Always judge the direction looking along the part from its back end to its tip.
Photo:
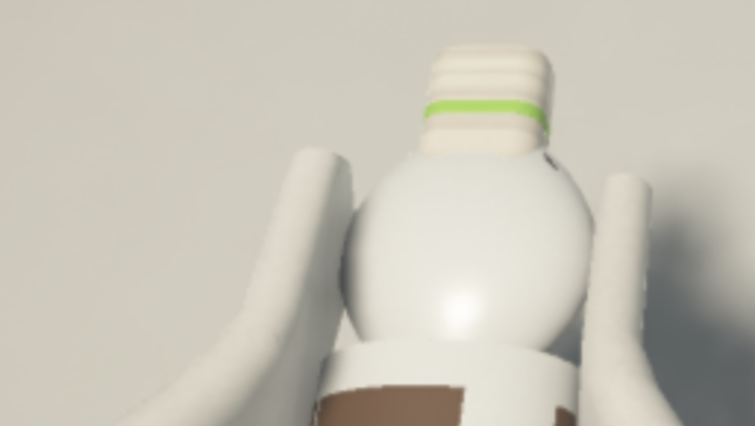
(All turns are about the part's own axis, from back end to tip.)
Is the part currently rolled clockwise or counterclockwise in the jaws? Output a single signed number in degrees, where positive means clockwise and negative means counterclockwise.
-9.5

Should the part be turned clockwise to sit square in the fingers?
yes
